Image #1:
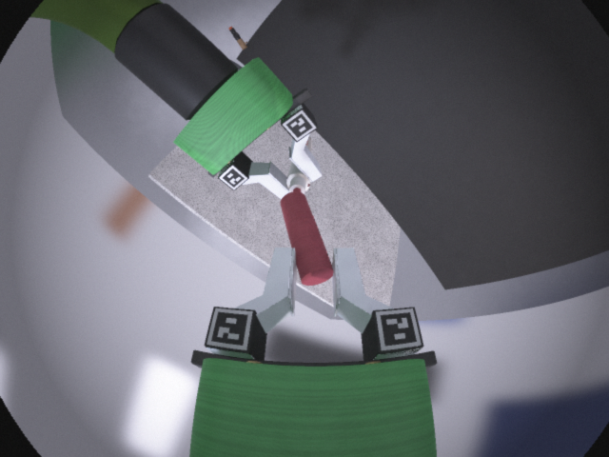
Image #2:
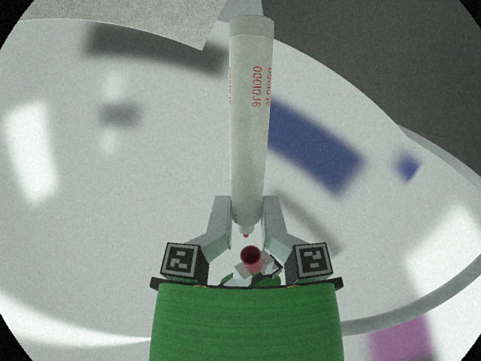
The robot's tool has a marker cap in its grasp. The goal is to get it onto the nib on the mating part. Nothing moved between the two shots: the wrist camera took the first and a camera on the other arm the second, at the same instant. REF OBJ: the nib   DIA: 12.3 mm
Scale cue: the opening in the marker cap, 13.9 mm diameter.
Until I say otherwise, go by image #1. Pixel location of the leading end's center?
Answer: (293, 201)
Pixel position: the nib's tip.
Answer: (296, 197)
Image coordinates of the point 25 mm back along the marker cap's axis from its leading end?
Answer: (303, 233)
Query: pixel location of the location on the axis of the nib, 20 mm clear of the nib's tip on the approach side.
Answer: (293, 214)
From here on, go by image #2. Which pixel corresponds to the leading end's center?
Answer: (250, 255)
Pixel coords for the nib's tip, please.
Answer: (245, 235)
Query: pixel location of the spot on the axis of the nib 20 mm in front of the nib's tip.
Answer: (245, 250)
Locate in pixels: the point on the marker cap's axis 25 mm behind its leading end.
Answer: (252, 261)
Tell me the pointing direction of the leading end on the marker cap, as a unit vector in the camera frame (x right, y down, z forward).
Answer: [-0.09, -0.61, -0.79]
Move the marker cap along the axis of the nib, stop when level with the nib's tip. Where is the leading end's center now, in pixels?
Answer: (251, 242)
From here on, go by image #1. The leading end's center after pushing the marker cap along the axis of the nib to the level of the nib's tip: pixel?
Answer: (295, 187)
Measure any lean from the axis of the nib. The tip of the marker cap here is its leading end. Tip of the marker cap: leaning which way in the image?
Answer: Left
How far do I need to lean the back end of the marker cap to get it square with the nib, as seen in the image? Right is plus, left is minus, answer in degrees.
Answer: -18°
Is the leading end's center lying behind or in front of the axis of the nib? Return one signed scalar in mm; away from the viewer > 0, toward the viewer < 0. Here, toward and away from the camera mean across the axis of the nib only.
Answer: -7
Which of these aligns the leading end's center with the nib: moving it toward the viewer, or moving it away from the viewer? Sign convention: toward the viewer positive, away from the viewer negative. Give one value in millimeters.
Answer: -7
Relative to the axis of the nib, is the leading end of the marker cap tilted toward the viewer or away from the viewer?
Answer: Toward
